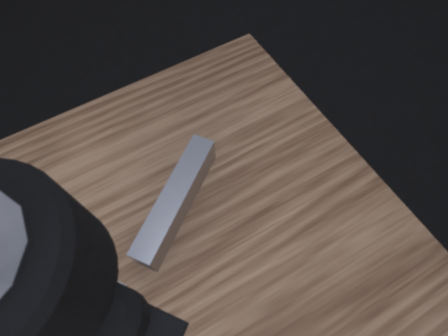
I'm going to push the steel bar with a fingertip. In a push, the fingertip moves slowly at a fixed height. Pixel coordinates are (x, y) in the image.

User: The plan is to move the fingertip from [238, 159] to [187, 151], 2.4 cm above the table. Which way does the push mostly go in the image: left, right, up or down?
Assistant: left

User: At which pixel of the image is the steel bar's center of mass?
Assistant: [176, 200]

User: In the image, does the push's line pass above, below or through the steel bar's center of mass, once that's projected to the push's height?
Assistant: Above it

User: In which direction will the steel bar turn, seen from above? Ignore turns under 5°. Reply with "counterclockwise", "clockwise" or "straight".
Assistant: counterclockwise
